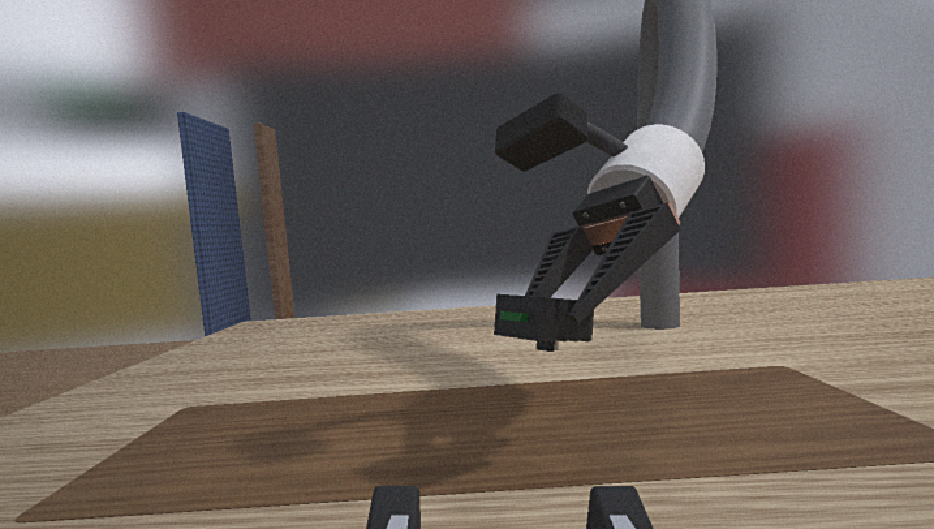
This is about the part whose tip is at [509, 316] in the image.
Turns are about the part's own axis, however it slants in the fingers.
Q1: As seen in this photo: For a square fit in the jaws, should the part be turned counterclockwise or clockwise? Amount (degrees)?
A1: 10° counterclockwise

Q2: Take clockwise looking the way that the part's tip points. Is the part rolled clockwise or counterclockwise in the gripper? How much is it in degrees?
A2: 10° counterclockwise

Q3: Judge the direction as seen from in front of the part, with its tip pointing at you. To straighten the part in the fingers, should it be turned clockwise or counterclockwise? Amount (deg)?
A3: 10° counterclockwise
